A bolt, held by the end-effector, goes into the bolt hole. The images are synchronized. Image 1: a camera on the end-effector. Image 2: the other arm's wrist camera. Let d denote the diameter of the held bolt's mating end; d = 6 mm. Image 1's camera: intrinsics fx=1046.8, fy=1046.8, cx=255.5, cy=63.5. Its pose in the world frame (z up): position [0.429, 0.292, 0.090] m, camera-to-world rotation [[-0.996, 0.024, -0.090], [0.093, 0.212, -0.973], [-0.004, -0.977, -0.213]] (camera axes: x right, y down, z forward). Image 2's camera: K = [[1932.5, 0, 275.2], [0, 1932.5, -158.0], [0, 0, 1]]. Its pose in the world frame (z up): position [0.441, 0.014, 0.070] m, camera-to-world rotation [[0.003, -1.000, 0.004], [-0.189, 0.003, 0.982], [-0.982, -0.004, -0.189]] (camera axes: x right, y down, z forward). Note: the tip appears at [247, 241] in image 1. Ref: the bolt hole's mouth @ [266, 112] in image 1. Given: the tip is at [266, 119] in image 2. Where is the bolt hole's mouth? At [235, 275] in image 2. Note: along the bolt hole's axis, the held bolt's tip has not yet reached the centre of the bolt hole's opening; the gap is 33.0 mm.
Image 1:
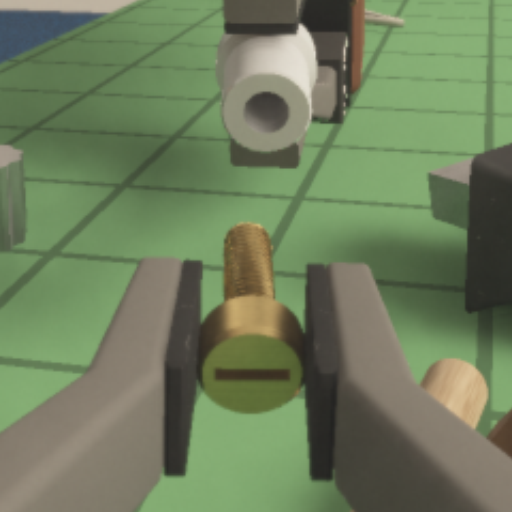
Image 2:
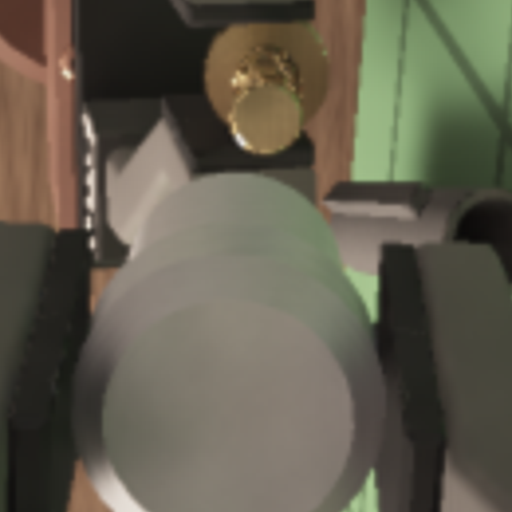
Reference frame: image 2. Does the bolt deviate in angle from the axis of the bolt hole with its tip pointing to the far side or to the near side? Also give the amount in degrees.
2 degrees to the near side
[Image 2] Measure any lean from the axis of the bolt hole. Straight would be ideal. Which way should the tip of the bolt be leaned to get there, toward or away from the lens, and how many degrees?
Away from the lens, 2°
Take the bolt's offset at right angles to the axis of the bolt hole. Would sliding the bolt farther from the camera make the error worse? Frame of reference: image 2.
No
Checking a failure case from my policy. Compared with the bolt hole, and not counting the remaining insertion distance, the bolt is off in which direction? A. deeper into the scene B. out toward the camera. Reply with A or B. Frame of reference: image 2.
B
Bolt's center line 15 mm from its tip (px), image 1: [250, 315]
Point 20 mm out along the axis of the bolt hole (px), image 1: [266, 176]
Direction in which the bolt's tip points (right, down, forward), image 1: [-0.03, -0.39, 0.92]
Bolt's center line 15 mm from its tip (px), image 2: [267, 84]
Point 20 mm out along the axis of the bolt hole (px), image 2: [239, 190]
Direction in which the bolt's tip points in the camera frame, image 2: [0.00, 0.06, -1.00]
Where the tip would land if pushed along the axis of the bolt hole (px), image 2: [266, 240]
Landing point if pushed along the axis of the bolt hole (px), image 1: [250, 124]
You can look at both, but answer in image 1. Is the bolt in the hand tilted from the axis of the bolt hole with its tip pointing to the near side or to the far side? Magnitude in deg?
0 degrees
